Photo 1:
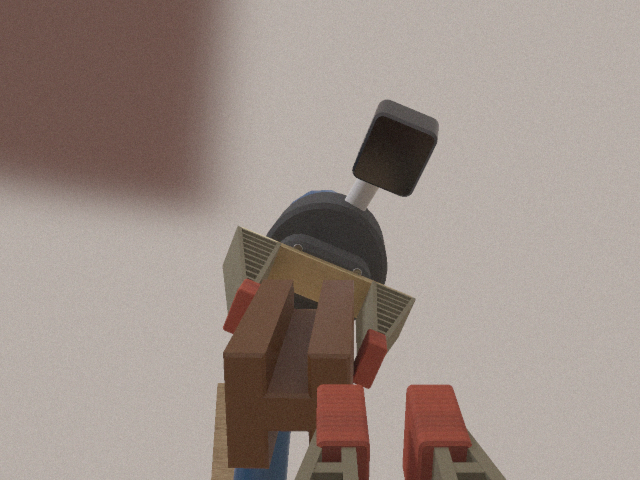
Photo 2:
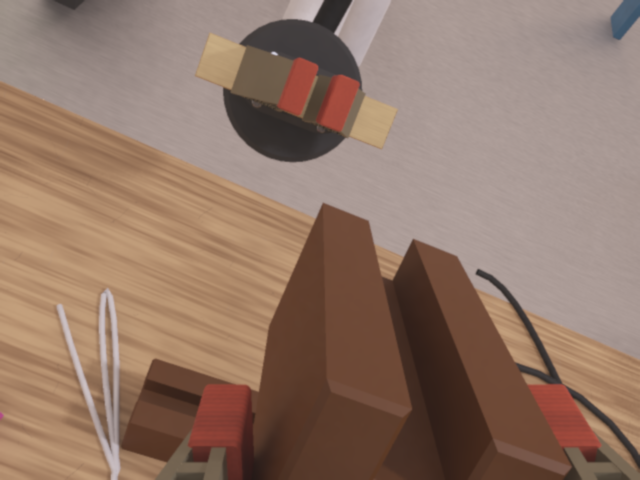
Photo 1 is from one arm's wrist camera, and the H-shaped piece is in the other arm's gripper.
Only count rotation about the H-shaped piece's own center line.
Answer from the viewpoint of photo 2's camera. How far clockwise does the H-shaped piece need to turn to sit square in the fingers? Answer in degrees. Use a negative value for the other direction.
-23
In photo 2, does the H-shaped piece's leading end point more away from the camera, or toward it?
away
